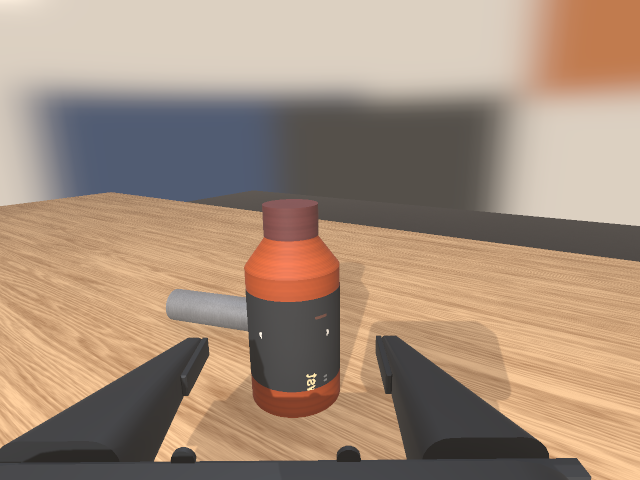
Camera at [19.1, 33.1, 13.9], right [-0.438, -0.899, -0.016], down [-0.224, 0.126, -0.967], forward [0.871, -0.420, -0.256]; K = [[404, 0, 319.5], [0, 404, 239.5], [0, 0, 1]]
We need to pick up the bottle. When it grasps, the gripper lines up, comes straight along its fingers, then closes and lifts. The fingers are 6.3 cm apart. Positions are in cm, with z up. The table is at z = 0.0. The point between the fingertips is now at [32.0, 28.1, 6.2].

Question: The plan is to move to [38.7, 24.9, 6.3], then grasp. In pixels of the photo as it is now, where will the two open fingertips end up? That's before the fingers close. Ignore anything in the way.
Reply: [243, 275] and [356, 273]

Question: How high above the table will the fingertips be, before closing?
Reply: 6.3 cm

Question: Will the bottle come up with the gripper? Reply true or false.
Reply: true

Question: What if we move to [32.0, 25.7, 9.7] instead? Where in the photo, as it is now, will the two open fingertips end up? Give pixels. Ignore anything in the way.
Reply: [265, 249] and [430, 247]
